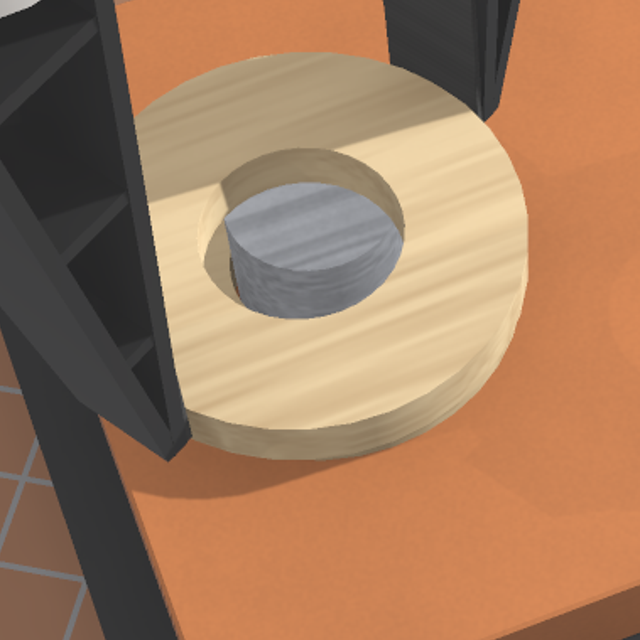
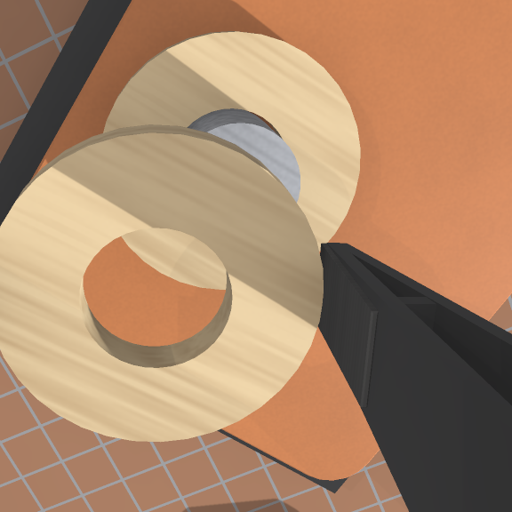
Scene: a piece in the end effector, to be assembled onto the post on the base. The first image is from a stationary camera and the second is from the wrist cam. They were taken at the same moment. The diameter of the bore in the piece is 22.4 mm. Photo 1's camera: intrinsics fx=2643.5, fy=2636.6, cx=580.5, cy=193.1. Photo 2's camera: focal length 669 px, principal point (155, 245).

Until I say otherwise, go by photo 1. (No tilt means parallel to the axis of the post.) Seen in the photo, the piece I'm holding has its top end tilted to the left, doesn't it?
No
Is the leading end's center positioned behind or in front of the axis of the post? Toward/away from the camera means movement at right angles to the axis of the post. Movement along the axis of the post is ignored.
In front
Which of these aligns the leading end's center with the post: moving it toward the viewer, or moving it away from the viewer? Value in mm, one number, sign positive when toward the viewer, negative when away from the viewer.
-18
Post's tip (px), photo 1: (311, 195)
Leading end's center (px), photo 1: (305, 265)
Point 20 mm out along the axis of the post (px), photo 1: (295, 95)
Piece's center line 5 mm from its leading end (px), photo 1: (302, 240)
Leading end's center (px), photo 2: (154, 282)
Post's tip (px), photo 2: (237, 186)
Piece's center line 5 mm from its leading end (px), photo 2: (155, 295)
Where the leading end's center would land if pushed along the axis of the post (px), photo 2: (155, 253)
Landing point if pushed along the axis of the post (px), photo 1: (315, 328)
